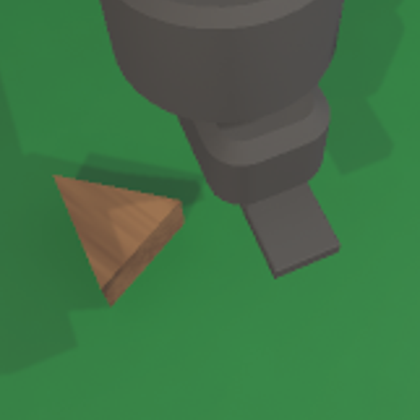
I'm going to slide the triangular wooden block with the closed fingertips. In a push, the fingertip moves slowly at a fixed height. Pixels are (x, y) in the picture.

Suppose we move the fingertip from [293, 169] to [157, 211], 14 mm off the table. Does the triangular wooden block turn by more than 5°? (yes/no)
no

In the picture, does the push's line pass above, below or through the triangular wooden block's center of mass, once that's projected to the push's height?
Through it
